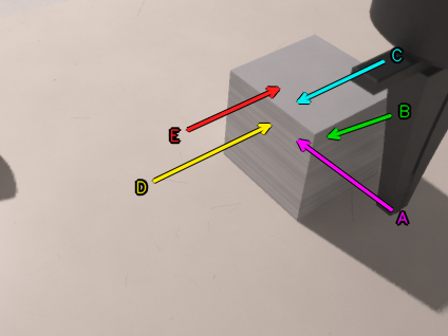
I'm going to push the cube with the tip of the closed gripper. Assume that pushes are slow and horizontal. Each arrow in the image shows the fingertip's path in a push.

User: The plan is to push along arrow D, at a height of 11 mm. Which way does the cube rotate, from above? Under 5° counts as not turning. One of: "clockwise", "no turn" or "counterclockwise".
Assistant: clockwise
